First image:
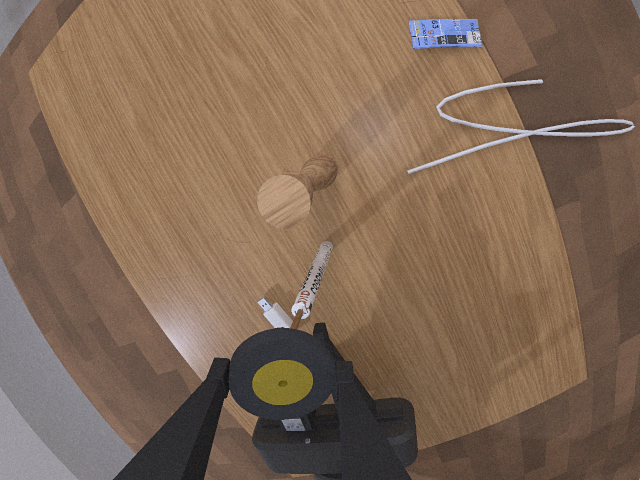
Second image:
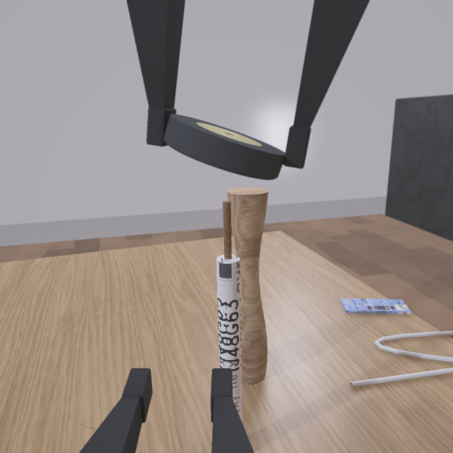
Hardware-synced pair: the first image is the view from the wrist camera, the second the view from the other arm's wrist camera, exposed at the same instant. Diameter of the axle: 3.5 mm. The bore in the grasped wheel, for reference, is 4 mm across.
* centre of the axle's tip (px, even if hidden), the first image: (290, 337)
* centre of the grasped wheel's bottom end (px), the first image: (280, 369)
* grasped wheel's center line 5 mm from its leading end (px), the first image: (281, 376)
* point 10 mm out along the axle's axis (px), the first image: (285, 349)
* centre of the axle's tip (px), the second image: (226, 201)
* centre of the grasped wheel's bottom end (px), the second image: (221, 158)
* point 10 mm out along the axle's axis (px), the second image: (226, 177)
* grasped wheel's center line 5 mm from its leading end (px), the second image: (225, 146)
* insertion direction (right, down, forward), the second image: [0.02, 0.96, 0.27]
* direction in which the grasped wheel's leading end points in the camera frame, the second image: [-0.31, 0.90, 0.31]
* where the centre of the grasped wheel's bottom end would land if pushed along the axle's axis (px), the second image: (222, 204)
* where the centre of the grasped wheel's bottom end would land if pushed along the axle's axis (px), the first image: (289, 346)
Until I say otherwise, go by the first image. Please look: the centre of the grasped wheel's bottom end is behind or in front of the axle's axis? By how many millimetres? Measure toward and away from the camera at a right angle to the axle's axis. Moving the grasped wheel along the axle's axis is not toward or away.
behind, 5.7 mm
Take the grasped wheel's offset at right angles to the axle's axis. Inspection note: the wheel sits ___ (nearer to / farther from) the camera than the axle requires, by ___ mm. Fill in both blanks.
Farther from, 5.7 mm
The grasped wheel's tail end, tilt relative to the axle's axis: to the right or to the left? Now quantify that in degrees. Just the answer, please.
right, 18.2°
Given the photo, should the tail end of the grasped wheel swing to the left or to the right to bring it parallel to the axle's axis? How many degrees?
left, 18.2°
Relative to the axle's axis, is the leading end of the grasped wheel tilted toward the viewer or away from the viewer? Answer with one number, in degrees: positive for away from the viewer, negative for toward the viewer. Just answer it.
8.3
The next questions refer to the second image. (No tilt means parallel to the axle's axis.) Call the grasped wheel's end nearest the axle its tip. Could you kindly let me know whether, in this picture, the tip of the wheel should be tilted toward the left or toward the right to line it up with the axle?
The tip should be tilted toward the right.
